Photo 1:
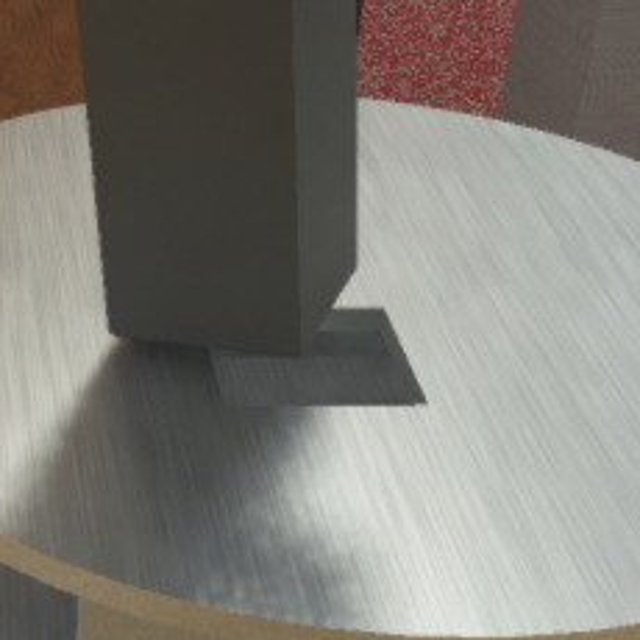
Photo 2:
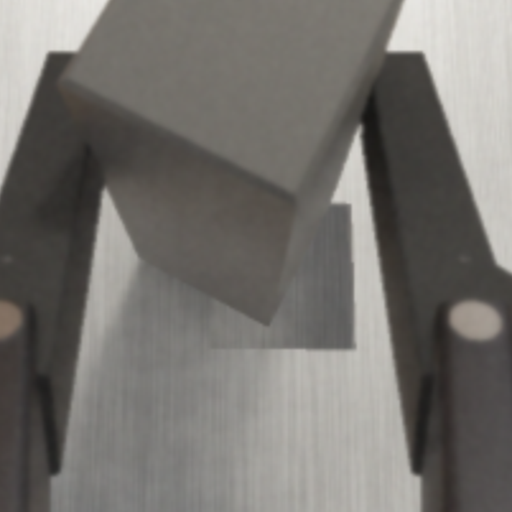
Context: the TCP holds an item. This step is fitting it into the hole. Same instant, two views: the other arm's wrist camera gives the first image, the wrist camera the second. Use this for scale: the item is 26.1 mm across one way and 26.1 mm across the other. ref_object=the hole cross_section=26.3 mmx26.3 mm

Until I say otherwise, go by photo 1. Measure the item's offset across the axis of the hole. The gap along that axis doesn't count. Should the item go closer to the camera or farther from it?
Closer

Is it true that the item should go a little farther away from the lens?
No

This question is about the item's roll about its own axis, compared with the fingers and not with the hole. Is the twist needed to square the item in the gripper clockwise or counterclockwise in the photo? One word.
counterclockwise

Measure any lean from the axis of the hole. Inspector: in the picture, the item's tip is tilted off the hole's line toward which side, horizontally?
Right

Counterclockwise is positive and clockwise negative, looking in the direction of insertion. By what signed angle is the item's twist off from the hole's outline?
-28°

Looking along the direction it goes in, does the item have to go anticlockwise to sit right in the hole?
Yes

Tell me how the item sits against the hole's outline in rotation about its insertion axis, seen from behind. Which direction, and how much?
Clockwise, 28 degrees

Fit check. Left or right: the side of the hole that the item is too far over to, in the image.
Left

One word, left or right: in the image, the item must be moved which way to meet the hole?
right
